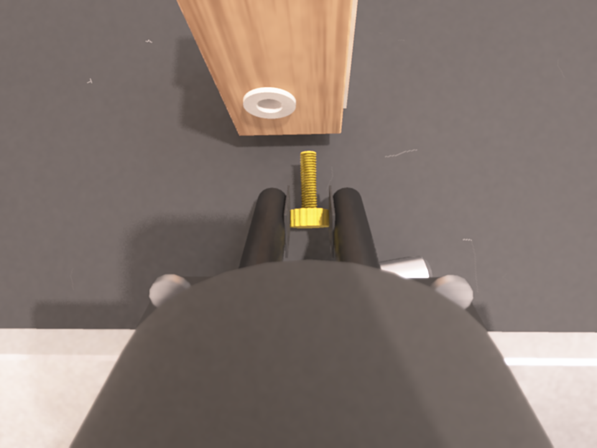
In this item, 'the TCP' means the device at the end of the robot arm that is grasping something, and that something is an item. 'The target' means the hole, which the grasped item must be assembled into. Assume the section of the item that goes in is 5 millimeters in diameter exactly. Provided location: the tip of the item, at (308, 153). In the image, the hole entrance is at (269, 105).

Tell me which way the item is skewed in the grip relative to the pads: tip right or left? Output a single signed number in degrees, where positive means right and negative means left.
-1

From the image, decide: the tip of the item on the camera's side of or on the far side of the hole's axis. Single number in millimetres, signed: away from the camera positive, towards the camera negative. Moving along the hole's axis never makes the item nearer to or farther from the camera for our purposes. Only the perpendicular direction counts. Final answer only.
17.2

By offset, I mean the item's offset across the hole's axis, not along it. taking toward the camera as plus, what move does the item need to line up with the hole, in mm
+17.2 mm

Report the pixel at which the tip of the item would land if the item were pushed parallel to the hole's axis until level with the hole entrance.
(308, 135)

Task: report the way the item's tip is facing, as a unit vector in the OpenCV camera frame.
[-0.02, -1.00, 0.07]

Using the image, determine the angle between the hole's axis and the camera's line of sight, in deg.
61°

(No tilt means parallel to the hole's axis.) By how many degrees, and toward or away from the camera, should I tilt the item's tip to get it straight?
9 degrees, away from the camera.

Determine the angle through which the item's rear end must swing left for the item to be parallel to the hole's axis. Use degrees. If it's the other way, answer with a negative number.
1

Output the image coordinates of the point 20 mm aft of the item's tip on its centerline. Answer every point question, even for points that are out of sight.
(309, 219)
